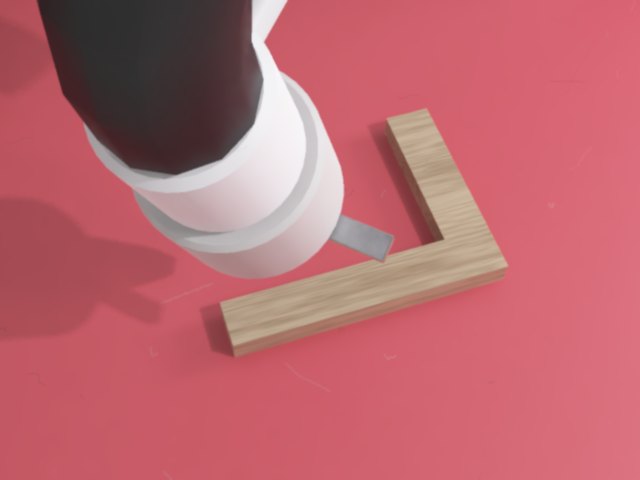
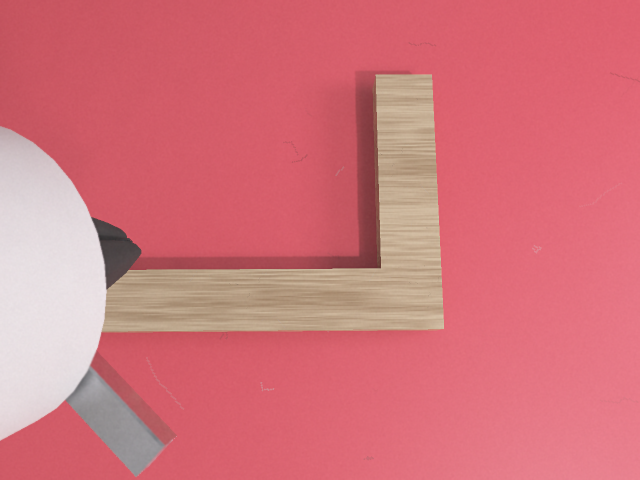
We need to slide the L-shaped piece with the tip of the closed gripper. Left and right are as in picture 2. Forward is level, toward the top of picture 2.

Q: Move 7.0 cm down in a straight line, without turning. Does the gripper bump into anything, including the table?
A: Yes
